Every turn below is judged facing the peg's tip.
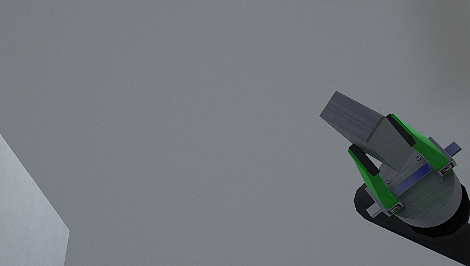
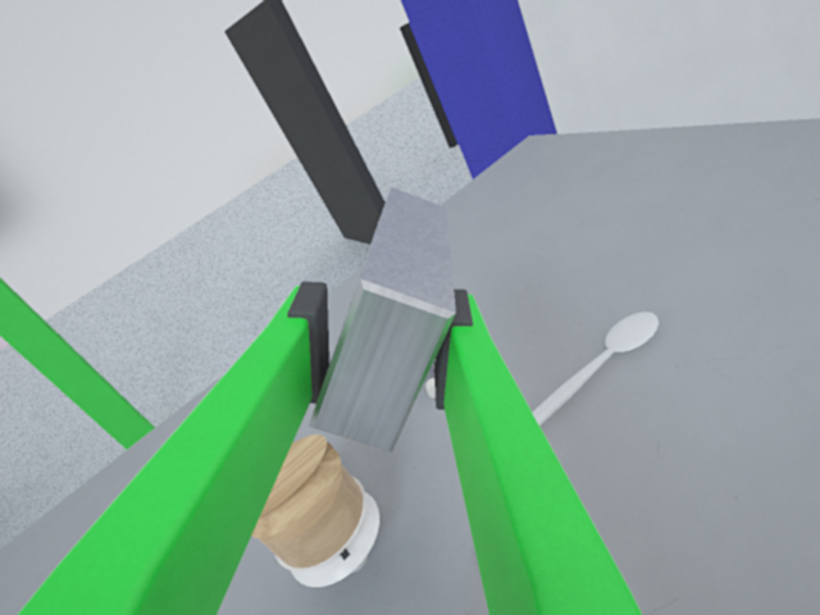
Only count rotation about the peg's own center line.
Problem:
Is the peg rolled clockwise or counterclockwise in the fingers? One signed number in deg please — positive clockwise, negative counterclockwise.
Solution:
-17

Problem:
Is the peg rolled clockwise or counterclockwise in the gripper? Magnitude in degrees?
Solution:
17° counterclockwise
